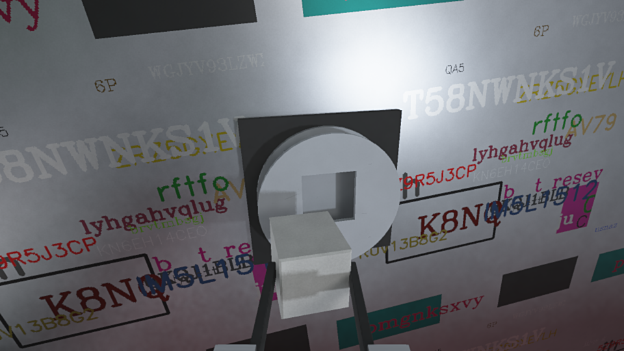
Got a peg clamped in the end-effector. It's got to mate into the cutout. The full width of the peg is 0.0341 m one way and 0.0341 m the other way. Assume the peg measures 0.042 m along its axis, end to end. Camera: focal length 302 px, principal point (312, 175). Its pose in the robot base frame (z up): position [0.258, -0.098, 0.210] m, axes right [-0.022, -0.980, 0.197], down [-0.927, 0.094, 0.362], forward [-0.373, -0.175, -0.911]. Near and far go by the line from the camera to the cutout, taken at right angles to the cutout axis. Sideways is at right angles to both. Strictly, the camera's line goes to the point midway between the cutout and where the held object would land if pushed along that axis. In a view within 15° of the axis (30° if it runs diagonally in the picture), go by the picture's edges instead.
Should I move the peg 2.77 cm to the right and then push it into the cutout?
Not yet. Swing the peg's tail end 2 deg to the left, pivoting on its leading end. Then make that move, and slide it straight in.
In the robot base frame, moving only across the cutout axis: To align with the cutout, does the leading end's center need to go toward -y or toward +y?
-y
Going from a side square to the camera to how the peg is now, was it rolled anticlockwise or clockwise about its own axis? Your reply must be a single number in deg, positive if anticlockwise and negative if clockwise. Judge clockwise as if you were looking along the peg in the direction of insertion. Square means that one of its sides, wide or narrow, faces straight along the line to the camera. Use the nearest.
-16
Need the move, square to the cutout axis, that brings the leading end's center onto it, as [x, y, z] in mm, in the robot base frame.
[9.3, -26.1, 0.0]
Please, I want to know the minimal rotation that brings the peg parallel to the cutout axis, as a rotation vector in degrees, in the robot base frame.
[-2, -1, 0]
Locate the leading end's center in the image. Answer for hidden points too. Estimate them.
(299, 239)
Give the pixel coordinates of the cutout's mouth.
(329, 198)
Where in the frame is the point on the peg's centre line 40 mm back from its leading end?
(315, 283)
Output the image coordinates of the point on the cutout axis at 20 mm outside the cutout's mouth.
(337, 212)
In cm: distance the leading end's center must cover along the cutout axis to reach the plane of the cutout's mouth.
2.96 cm
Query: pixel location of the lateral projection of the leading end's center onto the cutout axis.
(341, 220)
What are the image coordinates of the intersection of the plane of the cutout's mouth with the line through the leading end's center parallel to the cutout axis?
(292, 215)
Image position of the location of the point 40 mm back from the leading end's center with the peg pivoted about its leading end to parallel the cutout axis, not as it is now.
(312, 285)
